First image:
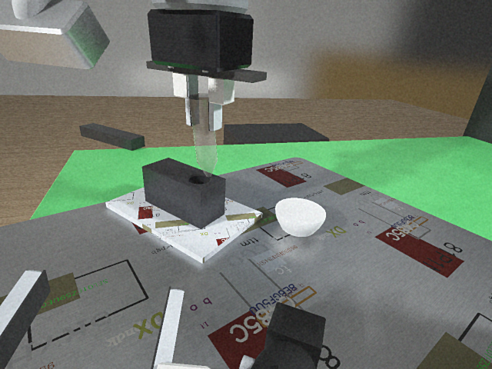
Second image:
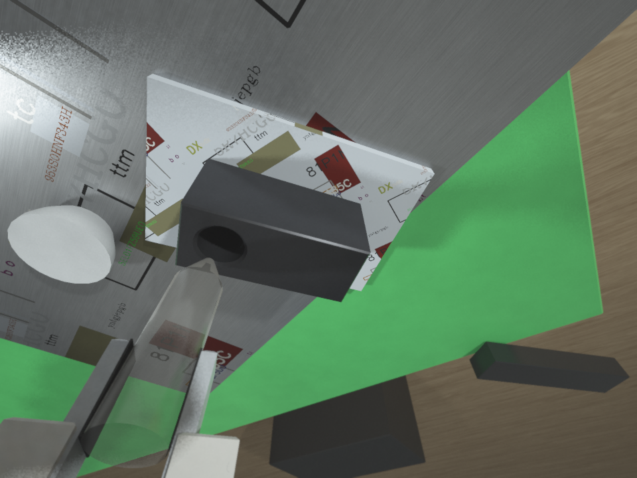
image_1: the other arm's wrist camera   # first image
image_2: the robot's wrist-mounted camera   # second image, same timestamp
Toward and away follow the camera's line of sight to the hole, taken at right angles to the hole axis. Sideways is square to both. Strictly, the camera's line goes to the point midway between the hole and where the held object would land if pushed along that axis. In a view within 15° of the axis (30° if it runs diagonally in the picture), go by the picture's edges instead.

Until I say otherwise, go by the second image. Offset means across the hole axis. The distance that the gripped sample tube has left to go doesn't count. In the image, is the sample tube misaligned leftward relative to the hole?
Yes

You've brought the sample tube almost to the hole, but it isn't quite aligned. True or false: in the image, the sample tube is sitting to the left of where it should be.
True

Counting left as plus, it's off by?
2.3 mm

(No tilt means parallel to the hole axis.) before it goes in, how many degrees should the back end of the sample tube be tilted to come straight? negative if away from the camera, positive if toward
-9°

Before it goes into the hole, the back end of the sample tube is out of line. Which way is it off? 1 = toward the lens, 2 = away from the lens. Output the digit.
1

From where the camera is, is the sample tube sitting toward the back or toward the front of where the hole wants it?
back

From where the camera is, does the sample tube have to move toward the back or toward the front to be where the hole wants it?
front
